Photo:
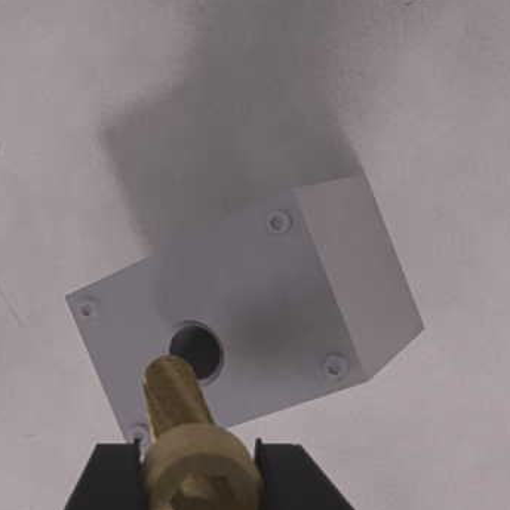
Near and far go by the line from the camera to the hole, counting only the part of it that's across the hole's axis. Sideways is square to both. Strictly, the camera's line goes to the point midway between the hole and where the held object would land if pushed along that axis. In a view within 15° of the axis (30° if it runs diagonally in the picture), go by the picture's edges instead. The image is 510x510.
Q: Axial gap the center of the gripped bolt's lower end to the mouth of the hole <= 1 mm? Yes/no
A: No
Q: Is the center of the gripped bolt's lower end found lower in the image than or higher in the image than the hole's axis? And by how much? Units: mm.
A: Lower, 3 mm
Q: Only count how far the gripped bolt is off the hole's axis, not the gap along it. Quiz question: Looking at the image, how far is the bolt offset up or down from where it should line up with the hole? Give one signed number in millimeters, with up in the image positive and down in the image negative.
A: -3 mm
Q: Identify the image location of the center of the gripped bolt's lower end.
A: (168, 380)
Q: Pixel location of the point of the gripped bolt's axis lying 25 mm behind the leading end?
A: (177, 411)
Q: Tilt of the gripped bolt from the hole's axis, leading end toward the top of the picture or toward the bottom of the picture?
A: Up
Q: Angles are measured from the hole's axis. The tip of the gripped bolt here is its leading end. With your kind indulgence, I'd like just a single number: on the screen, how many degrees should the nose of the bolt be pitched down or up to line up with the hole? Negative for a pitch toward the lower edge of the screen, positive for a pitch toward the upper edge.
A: -15°
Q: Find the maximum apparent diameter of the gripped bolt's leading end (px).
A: 52 px
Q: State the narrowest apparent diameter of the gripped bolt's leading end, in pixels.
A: 49 px
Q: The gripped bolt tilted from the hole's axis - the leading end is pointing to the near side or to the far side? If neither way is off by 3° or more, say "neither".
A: Far side
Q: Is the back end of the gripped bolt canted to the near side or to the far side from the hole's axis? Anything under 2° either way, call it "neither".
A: Near side
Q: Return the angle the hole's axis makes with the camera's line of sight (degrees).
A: 27°
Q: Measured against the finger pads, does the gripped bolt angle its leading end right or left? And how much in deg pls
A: 0°
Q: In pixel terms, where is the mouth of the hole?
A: (191, 354)
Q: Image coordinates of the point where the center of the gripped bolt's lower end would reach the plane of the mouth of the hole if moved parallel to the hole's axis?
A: (204, 360)
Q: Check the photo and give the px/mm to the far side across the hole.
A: 3.7
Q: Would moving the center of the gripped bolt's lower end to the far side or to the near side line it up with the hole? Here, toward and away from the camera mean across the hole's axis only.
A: Far side
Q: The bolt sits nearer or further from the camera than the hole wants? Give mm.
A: Nearer, 2 mm.
